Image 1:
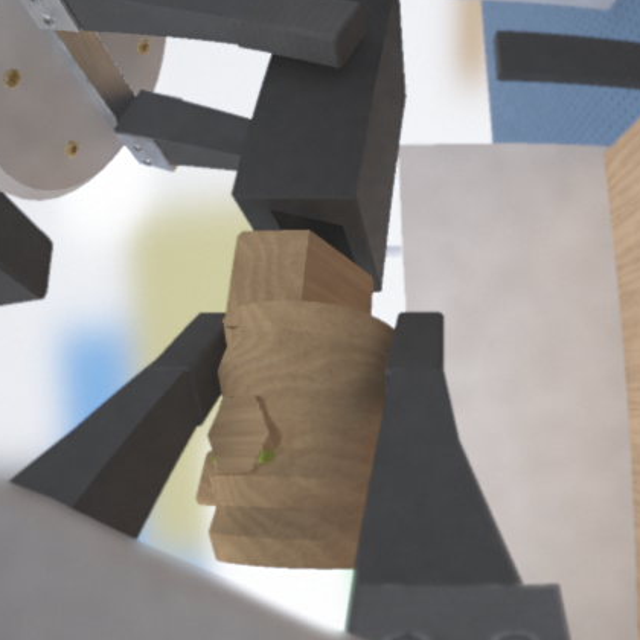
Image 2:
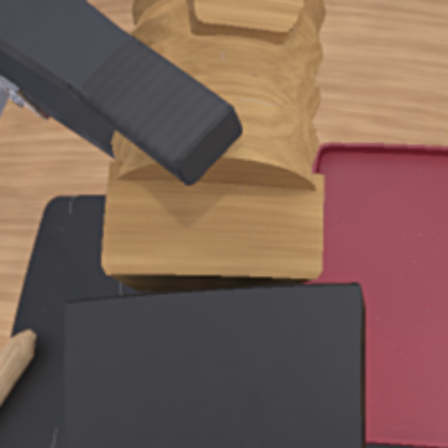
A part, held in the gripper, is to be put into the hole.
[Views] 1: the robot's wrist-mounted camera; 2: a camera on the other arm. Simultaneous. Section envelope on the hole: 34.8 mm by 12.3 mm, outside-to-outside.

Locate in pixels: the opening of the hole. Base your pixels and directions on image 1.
(321, 252)

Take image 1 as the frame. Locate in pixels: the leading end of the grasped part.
(318, 259)

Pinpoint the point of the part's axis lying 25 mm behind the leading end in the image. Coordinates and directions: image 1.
(307, 388)

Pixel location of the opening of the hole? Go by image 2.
(225, 301)

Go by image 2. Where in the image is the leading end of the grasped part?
(208, 283)

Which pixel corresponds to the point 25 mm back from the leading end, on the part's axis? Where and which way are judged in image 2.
(215, 140)

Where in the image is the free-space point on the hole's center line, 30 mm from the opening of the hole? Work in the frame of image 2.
(234, 124)

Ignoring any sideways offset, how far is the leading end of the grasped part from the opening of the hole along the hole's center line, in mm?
3.0 mm

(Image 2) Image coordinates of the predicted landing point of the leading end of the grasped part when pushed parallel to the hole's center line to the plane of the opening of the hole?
(207, 302)

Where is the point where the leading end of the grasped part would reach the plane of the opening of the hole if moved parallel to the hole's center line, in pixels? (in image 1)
(320, 245)

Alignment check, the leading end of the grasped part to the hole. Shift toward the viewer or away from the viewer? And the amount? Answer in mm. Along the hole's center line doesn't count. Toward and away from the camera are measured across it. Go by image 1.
2.9 mm away

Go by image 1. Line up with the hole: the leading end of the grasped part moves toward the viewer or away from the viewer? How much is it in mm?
2.9 mm away

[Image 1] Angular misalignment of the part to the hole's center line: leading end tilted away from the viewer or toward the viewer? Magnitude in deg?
1.3° away

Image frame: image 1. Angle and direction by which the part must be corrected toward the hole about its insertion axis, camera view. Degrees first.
23.1° clockwise

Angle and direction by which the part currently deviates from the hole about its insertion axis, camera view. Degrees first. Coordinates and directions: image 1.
23.1° counterclockwise

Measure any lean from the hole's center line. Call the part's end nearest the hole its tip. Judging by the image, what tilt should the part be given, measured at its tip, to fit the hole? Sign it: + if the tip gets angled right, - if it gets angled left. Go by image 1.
2.3°

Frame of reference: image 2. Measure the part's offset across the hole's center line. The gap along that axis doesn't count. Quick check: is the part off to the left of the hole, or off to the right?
It's off to the left.

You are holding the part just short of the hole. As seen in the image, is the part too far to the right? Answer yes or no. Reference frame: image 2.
No
